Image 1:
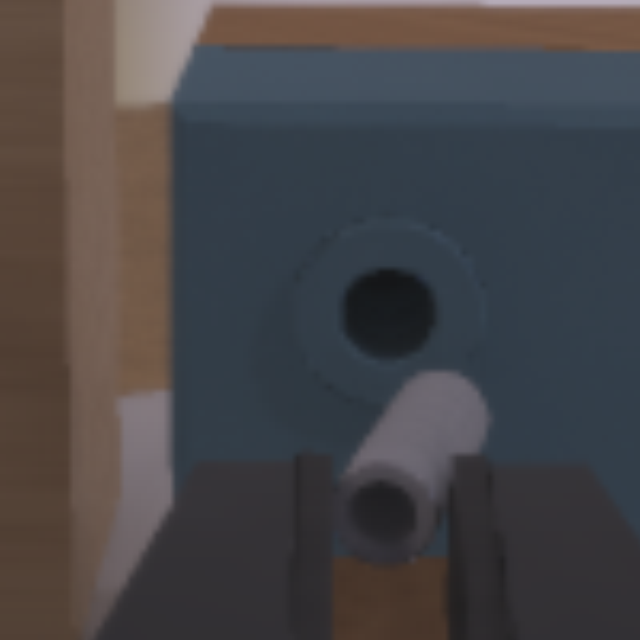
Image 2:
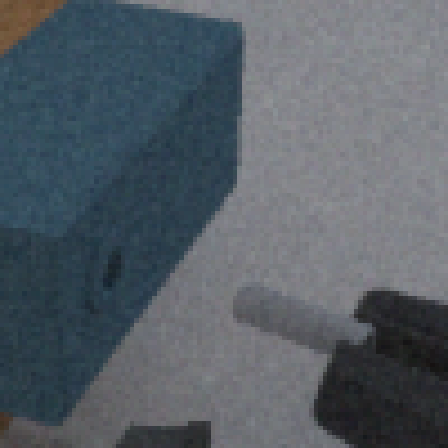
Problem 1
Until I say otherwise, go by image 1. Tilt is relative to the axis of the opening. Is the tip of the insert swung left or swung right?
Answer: It's swung right.
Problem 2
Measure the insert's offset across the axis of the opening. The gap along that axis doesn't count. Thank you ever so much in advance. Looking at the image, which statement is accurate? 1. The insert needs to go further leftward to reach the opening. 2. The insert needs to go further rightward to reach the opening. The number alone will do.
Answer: 1
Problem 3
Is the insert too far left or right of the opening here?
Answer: right
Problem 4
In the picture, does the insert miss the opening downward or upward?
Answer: It misses downward in the picture.
